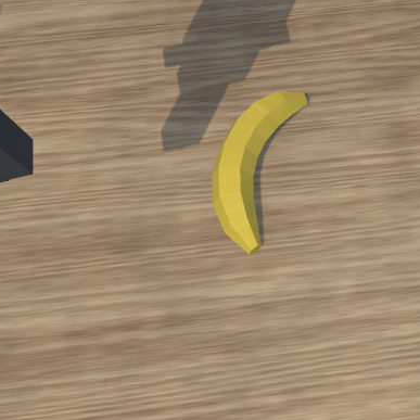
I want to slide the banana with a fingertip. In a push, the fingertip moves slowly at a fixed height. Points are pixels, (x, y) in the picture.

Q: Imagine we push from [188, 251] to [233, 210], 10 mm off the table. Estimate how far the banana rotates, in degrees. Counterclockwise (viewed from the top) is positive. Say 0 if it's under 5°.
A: 14
